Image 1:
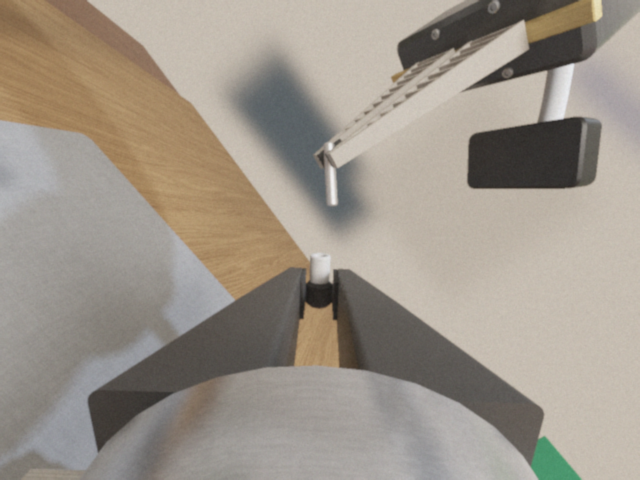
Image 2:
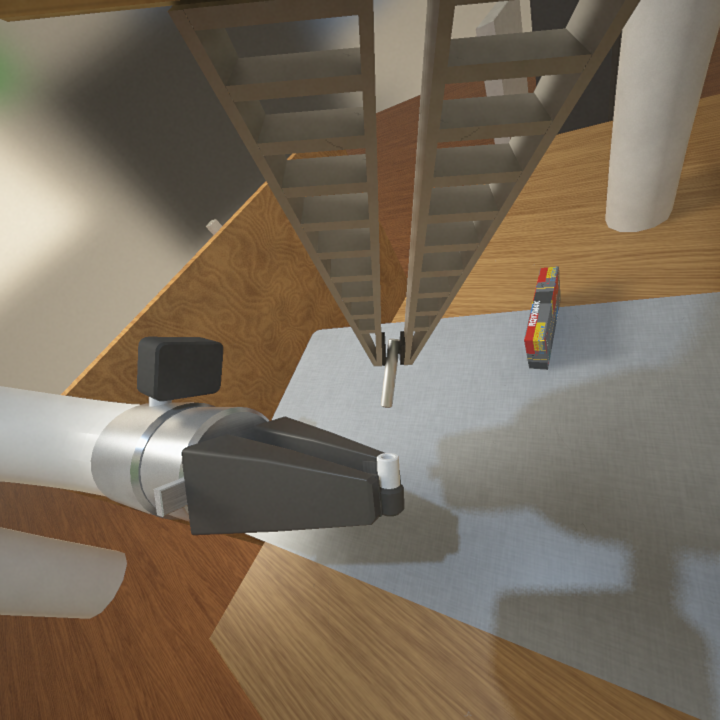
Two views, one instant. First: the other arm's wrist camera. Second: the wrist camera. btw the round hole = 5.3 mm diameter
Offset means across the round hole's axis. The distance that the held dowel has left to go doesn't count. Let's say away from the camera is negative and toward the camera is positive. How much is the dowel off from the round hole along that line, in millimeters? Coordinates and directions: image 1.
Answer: -2.9 mm
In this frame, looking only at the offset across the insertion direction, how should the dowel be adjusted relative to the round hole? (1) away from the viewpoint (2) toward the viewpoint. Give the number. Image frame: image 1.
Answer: 2
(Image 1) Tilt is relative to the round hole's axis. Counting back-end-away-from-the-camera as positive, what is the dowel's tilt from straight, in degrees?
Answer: 7.6 degrees
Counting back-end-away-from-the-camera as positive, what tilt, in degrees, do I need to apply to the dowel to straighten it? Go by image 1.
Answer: -7.6 degrees
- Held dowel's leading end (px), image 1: (332, 205)
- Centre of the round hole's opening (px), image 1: (320, 255)
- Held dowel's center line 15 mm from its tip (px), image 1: (330, 172)
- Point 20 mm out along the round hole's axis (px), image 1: (321, 211)
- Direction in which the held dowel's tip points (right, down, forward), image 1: [0.06, 1.00, 0.06]
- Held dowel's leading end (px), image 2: (386, 407)
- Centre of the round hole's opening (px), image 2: (387, 456)
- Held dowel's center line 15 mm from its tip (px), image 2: (390, 370)
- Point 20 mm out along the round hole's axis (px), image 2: (385, 410)
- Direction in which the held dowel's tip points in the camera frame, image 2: [-0.11, 0.99, 0.06]
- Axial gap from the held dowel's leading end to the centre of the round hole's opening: 22.5 mm
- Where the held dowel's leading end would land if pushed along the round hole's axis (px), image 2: (388, 461)
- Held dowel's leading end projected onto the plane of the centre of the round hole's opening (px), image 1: (330, 254)
